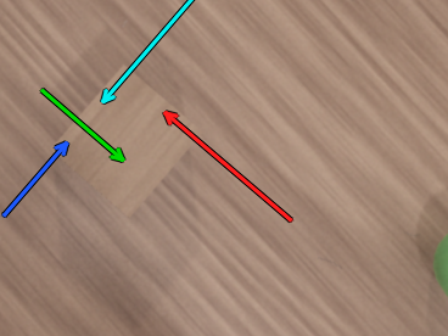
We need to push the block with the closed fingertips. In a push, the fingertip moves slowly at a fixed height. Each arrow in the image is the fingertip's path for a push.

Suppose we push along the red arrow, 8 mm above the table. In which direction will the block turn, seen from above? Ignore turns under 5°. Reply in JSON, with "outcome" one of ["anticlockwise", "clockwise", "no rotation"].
{"outcome": "anticlockwise"}
